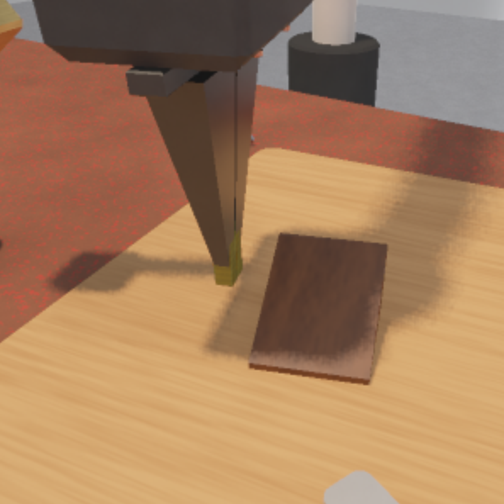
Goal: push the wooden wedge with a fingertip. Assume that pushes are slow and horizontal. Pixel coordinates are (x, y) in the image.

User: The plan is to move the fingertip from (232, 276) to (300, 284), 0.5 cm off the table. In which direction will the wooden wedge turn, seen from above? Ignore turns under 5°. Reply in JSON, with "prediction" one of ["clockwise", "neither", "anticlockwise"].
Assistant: {"prediction": "clockwise"}

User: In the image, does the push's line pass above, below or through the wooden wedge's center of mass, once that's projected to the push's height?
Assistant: Above it
